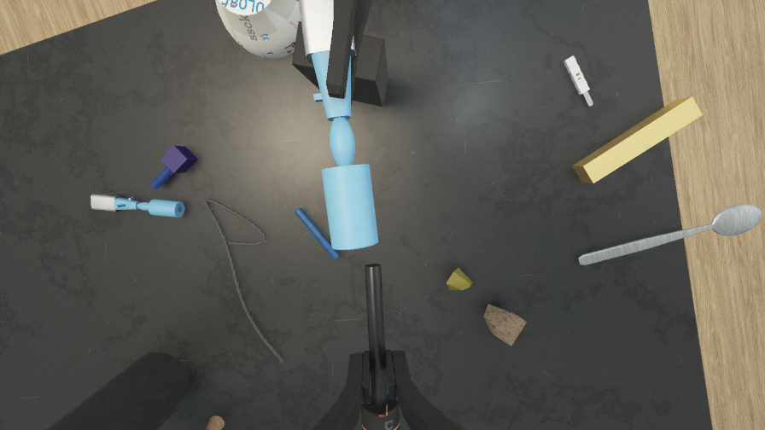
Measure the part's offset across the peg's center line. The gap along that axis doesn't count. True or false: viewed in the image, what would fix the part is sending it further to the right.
True
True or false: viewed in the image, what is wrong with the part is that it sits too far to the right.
False
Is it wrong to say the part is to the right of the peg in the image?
Yes
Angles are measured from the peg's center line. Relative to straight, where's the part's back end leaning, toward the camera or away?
It's leaning toward the camera.
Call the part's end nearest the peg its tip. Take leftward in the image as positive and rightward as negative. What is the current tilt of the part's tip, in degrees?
-4°
